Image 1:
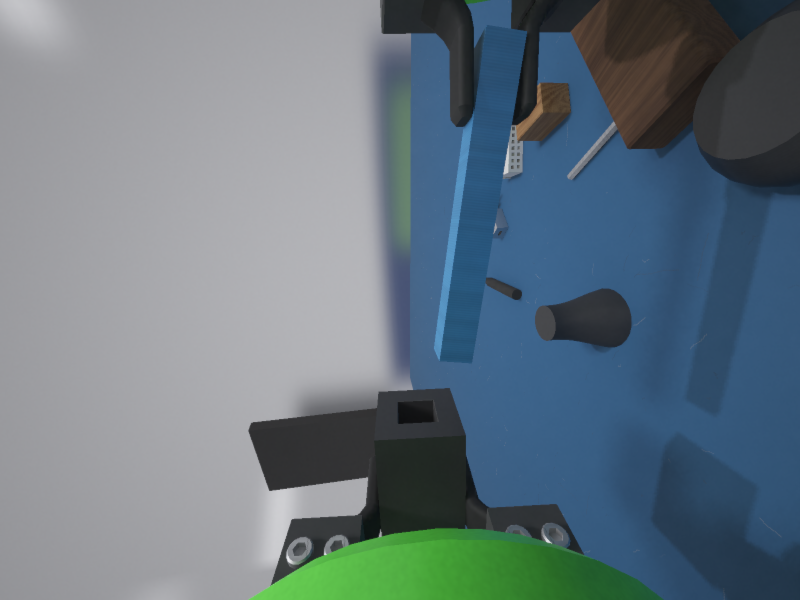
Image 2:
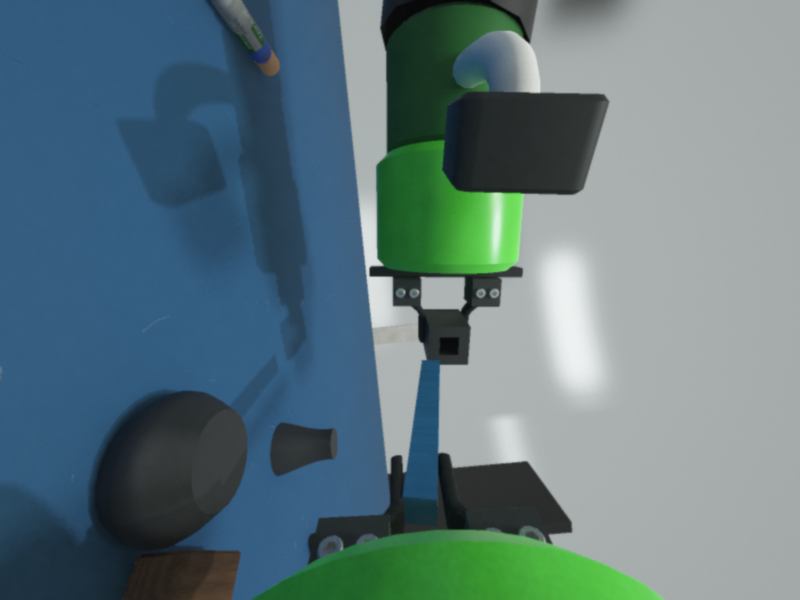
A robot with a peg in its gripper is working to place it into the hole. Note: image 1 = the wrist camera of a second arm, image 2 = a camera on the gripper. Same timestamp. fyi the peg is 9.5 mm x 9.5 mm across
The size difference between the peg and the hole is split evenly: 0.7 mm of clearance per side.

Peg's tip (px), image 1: x=452, y=355
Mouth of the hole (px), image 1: x=416, y=410
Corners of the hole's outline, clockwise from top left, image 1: x=397, y=401, x=433, y=399, x=437, y=421, x=398, y=423
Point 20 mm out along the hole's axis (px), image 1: x=414, y=346
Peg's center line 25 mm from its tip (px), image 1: x=464, y=273
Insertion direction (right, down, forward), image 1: [0.05, 0.97, 0.24]
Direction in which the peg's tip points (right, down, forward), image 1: [-0.10, 0.97, 0.23]
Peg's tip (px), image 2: x=430, y=368
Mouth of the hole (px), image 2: x=448, y=346
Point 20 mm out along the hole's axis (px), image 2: x=455, y=362
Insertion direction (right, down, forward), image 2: [-0.02, -0.27, 0.96]
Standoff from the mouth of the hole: 14 mm
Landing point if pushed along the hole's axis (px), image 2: x=428, y=356
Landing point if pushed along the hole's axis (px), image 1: x=452, y=396
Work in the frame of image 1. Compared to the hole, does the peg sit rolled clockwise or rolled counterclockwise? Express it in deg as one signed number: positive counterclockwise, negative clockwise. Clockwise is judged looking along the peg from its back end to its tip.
+2.2
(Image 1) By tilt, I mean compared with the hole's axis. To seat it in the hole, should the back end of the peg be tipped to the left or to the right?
left
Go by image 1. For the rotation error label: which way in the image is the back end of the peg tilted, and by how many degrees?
Right, 8.3°
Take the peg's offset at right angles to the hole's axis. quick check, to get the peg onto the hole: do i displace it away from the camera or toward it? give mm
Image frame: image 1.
toward the camera, 8 mm
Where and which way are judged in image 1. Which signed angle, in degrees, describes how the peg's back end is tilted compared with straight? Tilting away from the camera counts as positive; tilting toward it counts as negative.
+1.5°
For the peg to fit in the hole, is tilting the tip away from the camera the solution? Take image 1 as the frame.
Yes
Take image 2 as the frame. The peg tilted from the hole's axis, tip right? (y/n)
Yes
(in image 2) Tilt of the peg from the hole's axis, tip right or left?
Right
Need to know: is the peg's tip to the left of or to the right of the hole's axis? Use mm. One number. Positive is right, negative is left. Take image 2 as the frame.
-13
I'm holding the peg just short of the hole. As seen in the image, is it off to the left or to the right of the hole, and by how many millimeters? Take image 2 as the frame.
To the left, 13 mm
